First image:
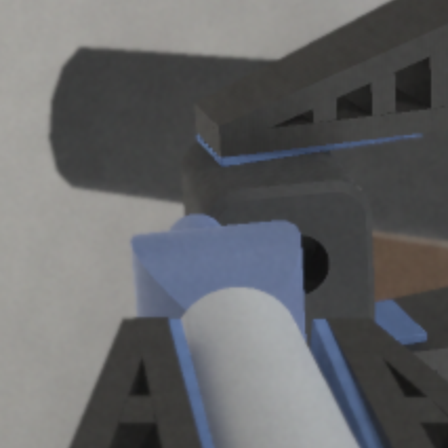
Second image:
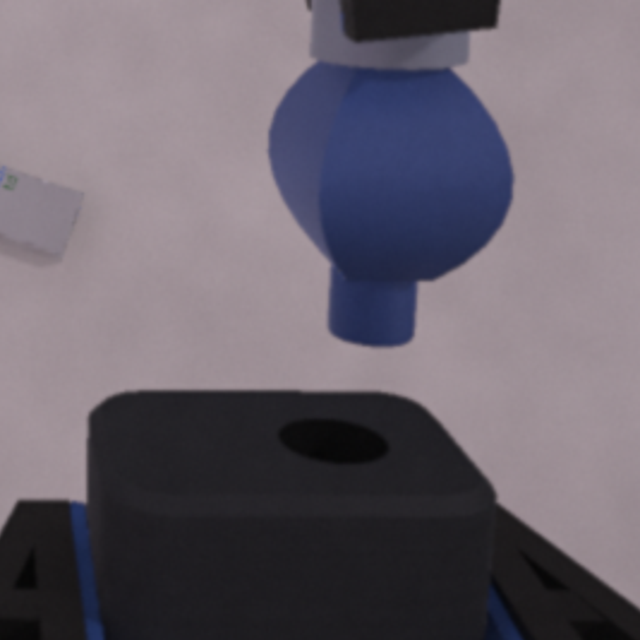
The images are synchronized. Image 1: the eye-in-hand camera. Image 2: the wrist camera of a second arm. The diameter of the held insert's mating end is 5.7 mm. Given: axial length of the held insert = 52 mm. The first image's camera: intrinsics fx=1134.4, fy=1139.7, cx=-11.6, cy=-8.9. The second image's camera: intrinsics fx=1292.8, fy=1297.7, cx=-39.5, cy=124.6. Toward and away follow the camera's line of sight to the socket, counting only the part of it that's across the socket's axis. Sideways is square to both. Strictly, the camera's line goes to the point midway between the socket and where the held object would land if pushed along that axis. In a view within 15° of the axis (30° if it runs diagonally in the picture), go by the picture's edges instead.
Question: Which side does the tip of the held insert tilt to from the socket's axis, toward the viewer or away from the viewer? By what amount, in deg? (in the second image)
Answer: 0 degrees
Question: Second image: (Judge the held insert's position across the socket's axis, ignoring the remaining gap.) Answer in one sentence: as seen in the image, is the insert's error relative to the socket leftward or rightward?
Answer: Its error is rightward.
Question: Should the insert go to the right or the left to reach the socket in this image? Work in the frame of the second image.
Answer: The left
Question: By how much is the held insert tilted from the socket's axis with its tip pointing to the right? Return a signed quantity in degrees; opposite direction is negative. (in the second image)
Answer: 0
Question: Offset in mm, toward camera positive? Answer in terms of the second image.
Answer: -11.2 mm
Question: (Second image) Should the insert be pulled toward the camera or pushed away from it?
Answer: pulled
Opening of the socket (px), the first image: x=296, y=265
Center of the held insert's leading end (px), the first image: x=195, y=240
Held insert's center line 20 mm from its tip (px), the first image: x=239, y=353
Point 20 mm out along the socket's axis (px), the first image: x=360, y=378
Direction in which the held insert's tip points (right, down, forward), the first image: [0.01, -0.22, 0.98]
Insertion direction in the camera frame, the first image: [0.01, -0.22, 0.98]
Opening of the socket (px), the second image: x=333, y=440
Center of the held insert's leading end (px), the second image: x=370, y=333
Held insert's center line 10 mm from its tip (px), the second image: x=379, y=189
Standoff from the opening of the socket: 3.1 mm
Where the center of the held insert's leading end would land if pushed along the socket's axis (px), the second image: x=367, y=376
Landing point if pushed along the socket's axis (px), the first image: x=189, y=227
